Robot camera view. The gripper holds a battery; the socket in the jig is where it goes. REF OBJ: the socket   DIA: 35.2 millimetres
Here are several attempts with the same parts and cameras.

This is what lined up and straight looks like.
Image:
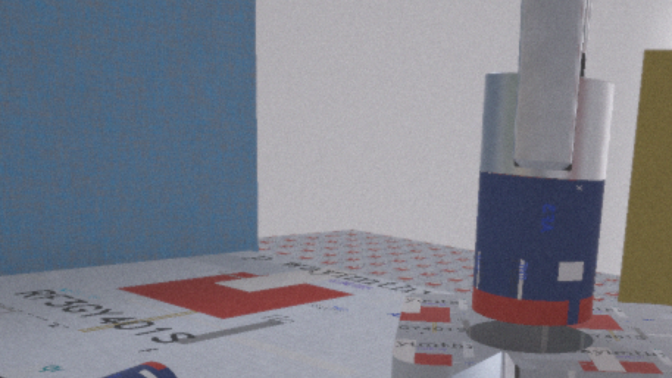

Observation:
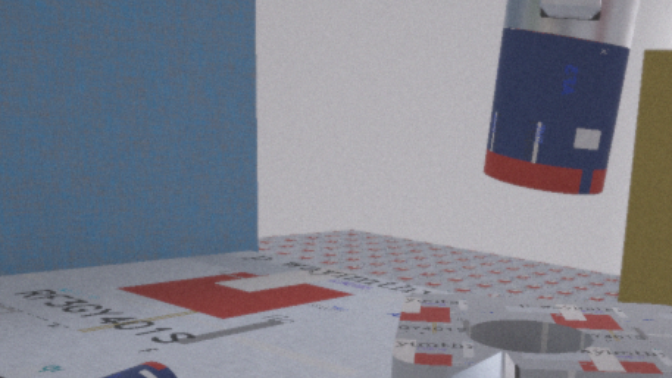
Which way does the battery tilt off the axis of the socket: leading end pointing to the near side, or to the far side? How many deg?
6 degrees to the far side
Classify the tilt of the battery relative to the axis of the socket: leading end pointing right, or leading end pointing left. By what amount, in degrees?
5 degrees left
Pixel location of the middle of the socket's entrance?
[529, 335]
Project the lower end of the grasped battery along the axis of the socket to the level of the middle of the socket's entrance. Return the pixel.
[531, 328]

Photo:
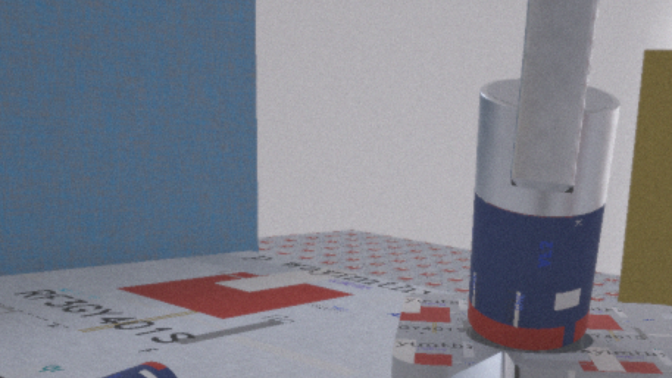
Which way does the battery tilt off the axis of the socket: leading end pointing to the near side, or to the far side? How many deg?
16 degrees to the far side
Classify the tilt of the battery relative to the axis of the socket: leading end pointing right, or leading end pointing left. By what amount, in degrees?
1 degree left
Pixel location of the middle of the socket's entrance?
[529, 335]
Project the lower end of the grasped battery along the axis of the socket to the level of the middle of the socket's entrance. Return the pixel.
[526, 335]

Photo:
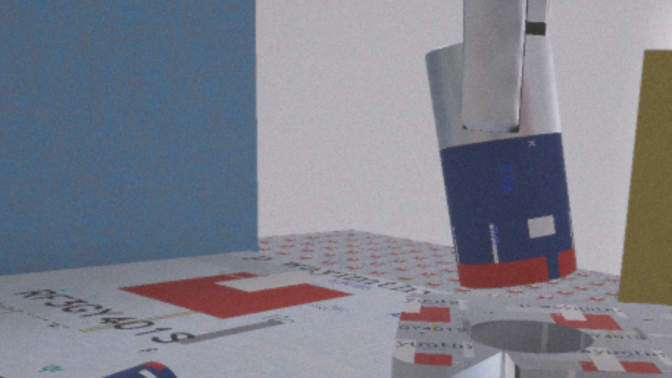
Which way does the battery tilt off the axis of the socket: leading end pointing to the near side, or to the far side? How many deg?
1 degree to the near side
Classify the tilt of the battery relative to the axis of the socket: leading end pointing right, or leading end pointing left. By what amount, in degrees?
12 degrees right
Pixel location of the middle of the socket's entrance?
[529, 335]
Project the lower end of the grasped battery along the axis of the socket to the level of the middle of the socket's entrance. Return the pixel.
[514, 329]

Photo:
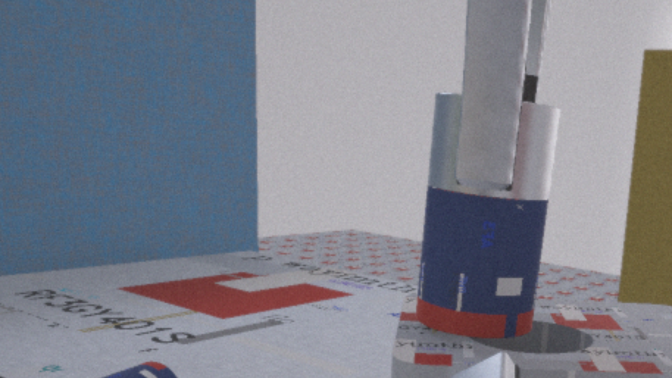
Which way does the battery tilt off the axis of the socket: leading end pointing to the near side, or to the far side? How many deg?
0 degrees
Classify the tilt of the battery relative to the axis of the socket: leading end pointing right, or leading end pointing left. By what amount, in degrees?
3 degrees left
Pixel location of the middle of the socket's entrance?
[529, 335]
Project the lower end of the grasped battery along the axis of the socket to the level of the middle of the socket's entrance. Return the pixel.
[473, 325]
